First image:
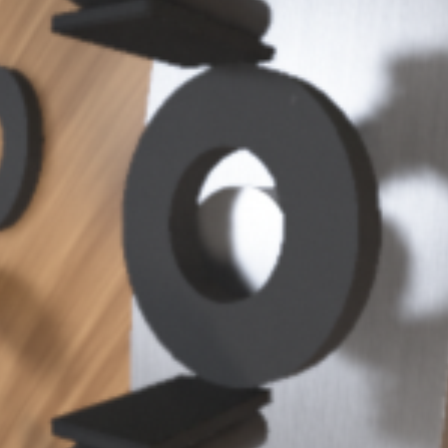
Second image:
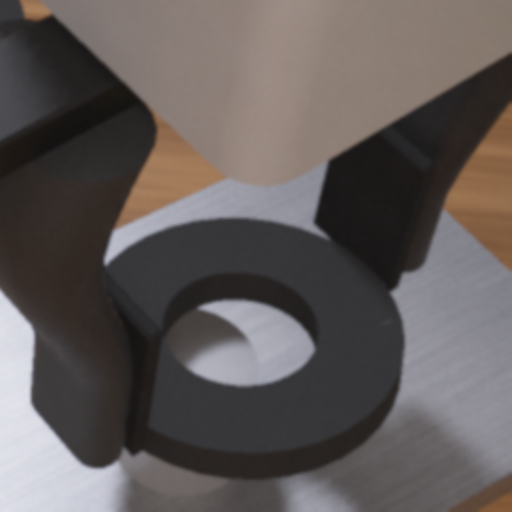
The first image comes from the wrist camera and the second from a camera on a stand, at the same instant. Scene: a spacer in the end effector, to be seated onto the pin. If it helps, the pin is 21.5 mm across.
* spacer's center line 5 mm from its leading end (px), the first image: (225, 225)
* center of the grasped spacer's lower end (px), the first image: (248, 225)

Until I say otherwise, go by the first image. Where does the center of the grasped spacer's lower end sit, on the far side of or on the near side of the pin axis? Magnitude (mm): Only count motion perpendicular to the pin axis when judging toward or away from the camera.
near side, 6.3 mm

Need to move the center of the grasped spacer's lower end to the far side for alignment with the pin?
yes
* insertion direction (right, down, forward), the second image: [0.04, 0.73, 0.69]
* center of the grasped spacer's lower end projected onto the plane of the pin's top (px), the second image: (236, 374)
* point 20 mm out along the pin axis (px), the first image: (147, 259)
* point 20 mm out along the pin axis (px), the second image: (195, 276)
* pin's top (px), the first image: (234, 252)
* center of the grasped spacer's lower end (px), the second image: (238, 355)
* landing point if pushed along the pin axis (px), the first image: (265, 224)
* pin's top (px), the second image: (186, 363)
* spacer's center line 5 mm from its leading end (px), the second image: (239, 331)

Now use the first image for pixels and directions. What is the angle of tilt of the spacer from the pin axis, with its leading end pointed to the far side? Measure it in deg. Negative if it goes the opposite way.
-6

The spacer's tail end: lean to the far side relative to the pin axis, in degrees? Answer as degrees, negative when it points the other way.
6
